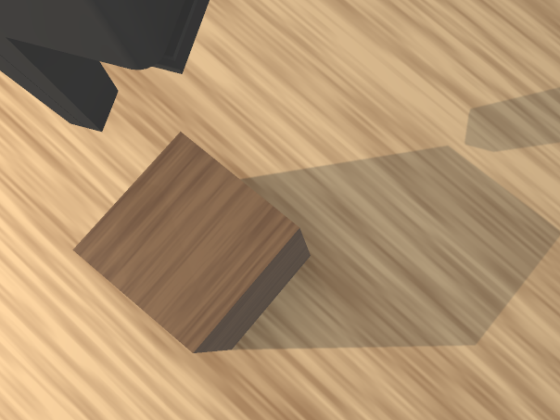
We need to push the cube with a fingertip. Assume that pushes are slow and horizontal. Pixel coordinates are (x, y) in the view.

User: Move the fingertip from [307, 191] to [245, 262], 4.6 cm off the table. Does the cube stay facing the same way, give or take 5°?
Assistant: No.
